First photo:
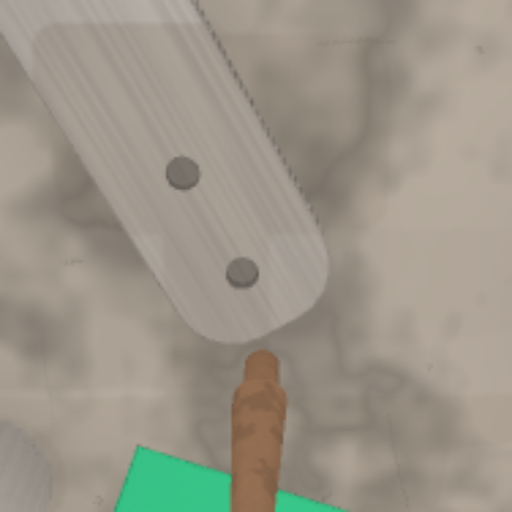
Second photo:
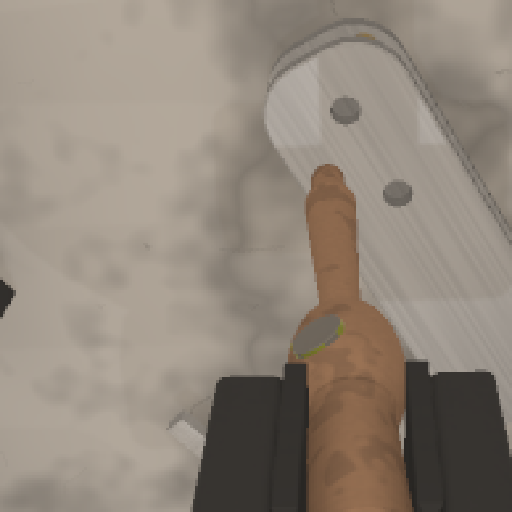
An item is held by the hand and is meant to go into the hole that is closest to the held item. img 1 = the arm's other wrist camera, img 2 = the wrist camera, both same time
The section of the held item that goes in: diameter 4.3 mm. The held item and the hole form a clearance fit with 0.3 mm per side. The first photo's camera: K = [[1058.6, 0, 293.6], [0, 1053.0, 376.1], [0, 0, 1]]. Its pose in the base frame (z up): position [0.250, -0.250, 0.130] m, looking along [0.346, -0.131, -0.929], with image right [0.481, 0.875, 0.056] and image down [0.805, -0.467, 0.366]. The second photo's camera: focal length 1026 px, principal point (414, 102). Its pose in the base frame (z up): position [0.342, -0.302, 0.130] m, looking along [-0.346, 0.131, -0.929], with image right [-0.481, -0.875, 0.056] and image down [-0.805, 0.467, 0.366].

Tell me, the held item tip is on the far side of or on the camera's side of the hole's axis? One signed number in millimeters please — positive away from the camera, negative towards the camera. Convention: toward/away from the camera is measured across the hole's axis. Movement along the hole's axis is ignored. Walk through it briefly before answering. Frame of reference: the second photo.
The second photo: tip at (327, 178), hole at (345, 111)
The first photo: tip at (262, 364), hole at (242, 273)
Let g be the gap along the axis, d the offset away from the second photo's camera, and s the offset to the right in the second photo
s ≈ -2.2 mm
In the second photo it looks 9.0 mm out along the axis: 0.37 g + 0.93 d + 0.02 s = 9.0
In the first photo it looks 11.4 mm out along the axis: 0.27 g - 0.96 d - 0.07 s = 11.4
Solving: g = 31.6 mm, d = -2.8 mm
Answer: -2.8
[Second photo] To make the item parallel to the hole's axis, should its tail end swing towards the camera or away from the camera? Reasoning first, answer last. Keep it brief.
Tip at (327, 178)
50 mm back along its center line: (347, 378)
If it were straight, that would be at (315, 429)
The difference has a component of 49.1 px towards the camera
At about 9.57 px/mm, that's 49.1 / 9.57 = 5.1 mm
Its tail end leans asin(5.1 / 50) = 6° that way, so its tip points away from the camera
Answer: away
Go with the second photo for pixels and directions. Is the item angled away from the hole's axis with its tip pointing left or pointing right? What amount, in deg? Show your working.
Tip at (327, 178)
50 mm back along its center line: (347, 378)
If it were straight, that would be at (315, 429)
The difference has a component of 30.3 px right
At about 11.65 px/mm, that's 30.3 / 11.65 = 2.6 mm
Its tail end leans asin(2.6 / 50) = 3° that way, so its tip points left
Answer: left, 3°
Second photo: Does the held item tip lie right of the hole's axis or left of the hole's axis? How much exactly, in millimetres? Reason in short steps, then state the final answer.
Tip at (327, 178), hole at (345, 111)
Gap along the axis ≈ 31.1 mm
Pushed straight in, it lands at (332, 94)
Its miss has a component of 13.9 px left
Scale that way ≈ 6.24 px/mm
Offset = 13.9 / 6.24 = 2.2 mm
Answer: left, 2.2 mm
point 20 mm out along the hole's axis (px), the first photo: (244, 314)
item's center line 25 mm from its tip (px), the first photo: (255, 472)
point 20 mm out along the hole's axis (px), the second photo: (344, 163)
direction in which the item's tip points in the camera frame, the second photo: [-0.11, -0.27, 0.96]
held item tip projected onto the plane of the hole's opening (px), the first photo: (256, 291)
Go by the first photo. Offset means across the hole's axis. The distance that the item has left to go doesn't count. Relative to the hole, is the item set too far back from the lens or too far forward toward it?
Too far back from the lens, 3.0 mm.
